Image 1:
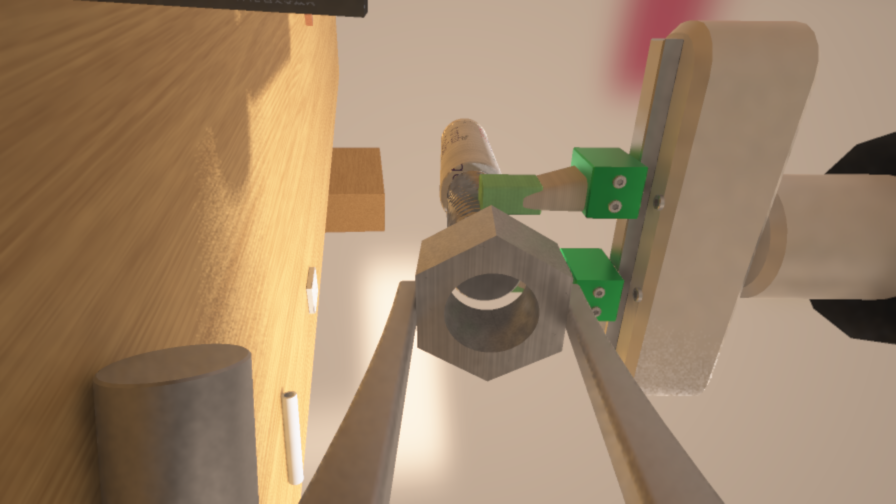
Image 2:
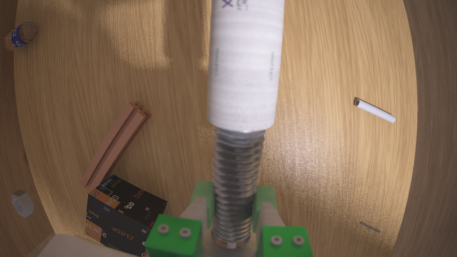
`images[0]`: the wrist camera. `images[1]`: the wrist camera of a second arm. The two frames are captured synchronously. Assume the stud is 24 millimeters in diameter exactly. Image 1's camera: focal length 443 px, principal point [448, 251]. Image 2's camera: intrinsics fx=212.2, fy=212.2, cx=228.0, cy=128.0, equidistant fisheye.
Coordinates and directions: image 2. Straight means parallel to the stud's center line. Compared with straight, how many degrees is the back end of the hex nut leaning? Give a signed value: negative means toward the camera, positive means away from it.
+2°
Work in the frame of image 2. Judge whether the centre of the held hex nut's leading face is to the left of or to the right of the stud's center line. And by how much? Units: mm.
left, 0.1 mm
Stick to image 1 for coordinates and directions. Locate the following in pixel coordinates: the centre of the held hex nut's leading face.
[487, 275]
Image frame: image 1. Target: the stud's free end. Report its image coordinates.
[486, 270]
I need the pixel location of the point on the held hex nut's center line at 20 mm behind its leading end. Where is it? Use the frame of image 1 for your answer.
[491, 314]
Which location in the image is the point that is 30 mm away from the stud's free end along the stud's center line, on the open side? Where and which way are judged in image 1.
[496, 329]
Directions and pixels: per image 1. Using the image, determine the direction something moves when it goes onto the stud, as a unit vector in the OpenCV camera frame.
[-0.01, -0.44, 0.90]
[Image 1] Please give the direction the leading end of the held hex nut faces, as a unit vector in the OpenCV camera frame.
[0.03, -0.45, 0.89]
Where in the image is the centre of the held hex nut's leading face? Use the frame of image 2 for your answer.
[230, 233]
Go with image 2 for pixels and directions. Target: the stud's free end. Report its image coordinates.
[231, 229]
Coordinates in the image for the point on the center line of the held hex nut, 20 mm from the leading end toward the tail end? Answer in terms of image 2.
[229, 250]
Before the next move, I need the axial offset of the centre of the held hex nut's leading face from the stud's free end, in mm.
3.3 mm
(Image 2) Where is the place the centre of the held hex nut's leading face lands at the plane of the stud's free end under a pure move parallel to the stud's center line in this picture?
[231, 229]
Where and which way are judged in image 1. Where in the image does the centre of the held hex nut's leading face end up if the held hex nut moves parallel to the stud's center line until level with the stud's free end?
[486, 270]
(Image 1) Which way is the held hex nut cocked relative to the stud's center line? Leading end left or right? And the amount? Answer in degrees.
right, 2°
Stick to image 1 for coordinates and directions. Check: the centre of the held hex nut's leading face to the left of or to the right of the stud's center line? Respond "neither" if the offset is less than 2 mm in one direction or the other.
neither
